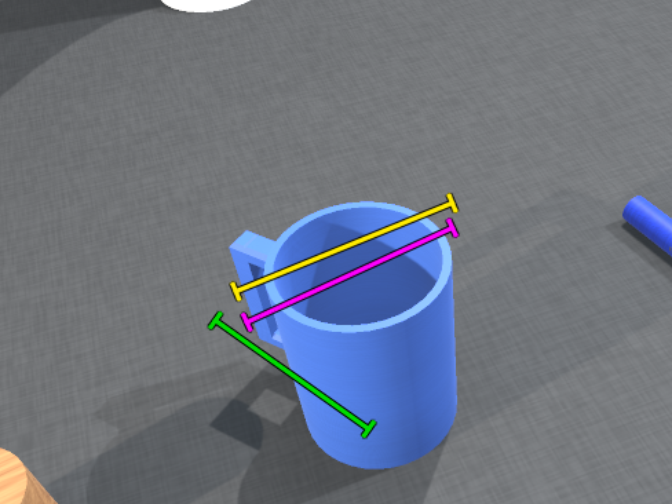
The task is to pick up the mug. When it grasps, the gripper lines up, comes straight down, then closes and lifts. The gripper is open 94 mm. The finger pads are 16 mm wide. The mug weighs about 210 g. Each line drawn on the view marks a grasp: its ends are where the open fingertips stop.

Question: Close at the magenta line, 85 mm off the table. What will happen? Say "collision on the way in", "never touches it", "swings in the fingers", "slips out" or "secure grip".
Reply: secure grip
